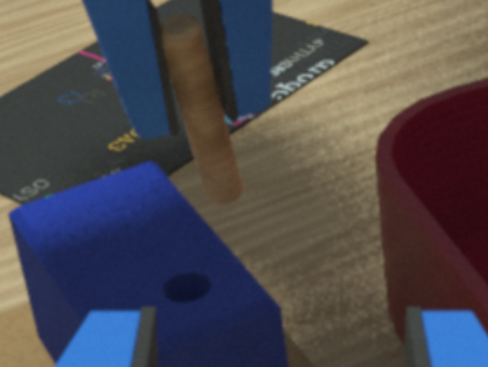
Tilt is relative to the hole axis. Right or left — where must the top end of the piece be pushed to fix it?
It must be pushed to the right.

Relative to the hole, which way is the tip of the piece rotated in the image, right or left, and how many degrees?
Right, 5 degrees

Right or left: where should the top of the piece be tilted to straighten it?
right

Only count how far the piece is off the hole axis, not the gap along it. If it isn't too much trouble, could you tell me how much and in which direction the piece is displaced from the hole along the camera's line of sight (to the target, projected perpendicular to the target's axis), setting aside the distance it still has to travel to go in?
7.4 mm away from the camera

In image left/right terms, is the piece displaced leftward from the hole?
No

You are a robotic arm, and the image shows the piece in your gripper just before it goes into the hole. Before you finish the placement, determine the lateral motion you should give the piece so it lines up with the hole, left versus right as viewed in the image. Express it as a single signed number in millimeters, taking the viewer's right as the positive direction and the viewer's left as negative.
-7.4 mm

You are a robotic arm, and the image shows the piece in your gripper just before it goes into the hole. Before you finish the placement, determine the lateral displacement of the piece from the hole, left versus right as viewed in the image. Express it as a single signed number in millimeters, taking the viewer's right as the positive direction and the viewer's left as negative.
+7.4 mm

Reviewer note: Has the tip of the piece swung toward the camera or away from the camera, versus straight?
The tip has swung 14° away from the camera.

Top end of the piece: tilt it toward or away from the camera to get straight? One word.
away
